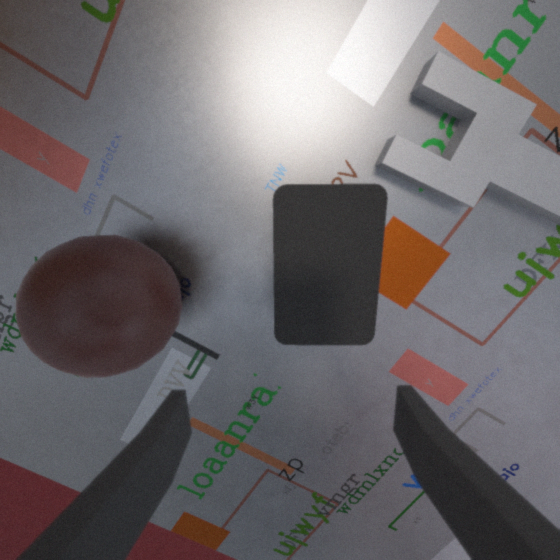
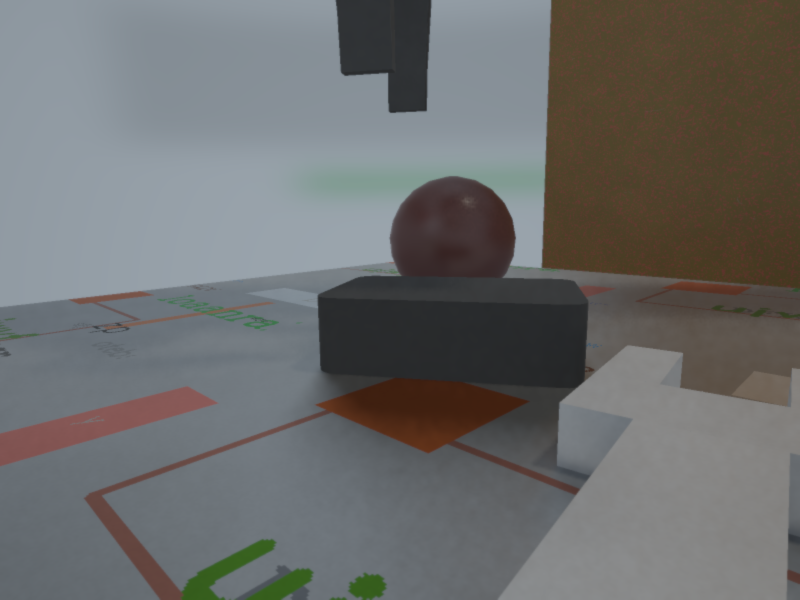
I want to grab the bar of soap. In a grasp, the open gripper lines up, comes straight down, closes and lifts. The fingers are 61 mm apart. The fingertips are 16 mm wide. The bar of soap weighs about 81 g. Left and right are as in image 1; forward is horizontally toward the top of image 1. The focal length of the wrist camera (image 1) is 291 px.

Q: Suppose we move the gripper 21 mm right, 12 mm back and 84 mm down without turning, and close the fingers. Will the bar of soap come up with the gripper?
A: Yes.

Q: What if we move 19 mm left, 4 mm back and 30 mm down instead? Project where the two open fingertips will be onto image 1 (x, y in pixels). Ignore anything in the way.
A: [164, 366] and [317, 363]

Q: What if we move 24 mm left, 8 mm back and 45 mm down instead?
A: [168, 356] and [302, 353]

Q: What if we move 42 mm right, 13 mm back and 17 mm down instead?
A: [320, 409] and [489, 406]

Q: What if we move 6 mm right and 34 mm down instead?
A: [230, 352] and [380, 349]
